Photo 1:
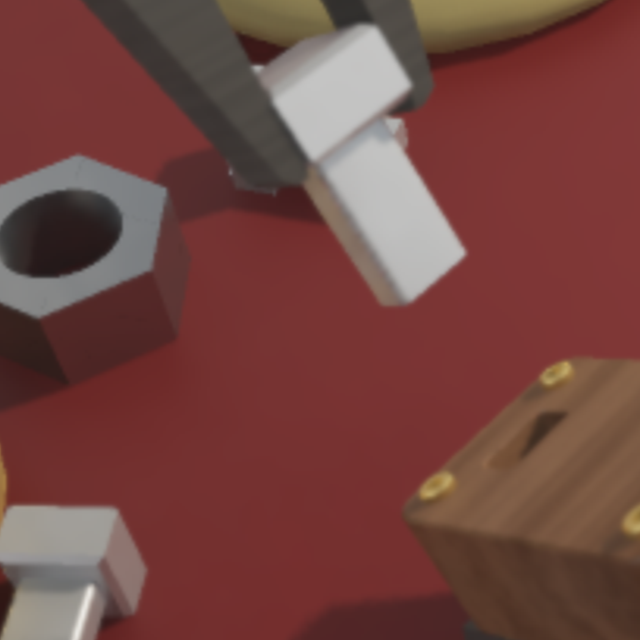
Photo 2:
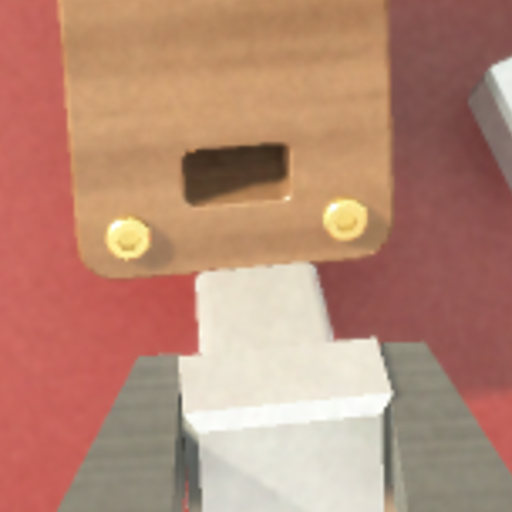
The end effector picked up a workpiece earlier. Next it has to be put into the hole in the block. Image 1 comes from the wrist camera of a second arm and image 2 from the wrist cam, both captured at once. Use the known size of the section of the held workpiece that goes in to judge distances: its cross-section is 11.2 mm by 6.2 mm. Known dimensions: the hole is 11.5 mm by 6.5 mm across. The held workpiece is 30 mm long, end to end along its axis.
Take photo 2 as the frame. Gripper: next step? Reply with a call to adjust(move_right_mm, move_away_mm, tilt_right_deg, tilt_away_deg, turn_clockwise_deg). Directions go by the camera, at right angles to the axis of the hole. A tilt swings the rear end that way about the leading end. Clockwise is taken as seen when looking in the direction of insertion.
adjust(0.0, 0.0, 0, 0, 0)
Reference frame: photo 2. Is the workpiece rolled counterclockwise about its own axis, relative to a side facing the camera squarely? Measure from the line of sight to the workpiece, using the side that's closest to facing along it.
No
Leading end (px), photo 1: [424, 278]
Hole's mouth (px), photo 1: [525, 438]
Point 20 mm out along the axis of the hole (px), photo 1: [445, 312]
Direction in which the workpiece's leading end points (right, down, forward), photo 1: [0.46, 0.78, 0.43]
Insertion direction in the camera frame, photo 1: [0.45, 0.78, 0.43]
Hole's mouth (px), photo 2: [237, 176]
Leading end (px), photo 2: [257, 297]
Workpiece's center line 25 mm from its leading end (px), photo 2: [286, 464]
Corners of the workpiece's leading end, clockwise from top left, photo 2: [195, 272], [316, 261], [319, 322], [198, 333]
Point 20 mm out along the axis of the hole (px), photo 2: [252, 269]
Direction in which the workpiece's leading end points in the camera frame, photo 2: [-0.11, -0.24, 0.96]
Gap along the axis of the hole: 25.1 mm
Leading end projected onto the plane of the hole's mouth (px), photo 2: [237, 176]
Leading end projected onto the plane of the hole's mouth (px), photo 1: [524, 439]
